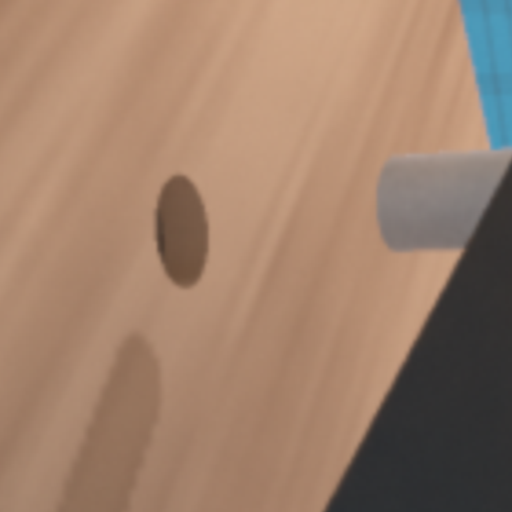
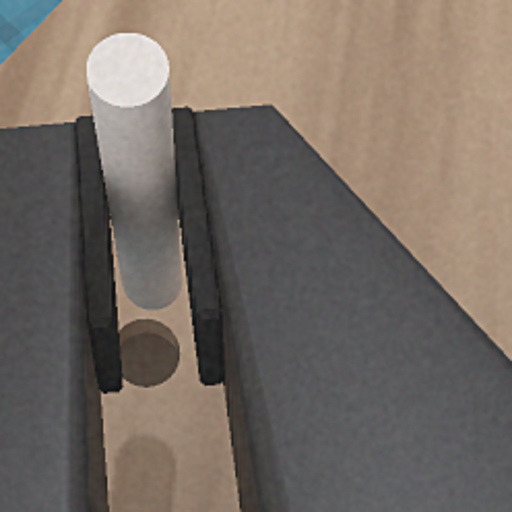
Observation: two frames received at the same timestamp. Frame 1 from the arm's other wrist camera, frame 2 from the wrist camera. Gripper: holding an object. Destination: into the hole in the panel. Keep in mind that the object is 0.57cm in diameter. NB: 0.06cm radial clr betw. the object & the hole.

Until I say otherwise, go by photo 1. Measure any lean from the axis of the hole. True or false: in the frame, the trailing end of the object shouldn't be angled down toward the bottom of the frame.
True

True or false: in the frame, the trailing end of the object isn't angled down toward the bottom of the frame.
False

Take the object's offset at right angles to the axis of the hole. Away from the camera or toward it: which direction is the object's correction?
Toward the camera.

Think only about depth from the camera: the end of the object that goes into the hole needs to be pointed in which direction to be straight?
Toward the camera
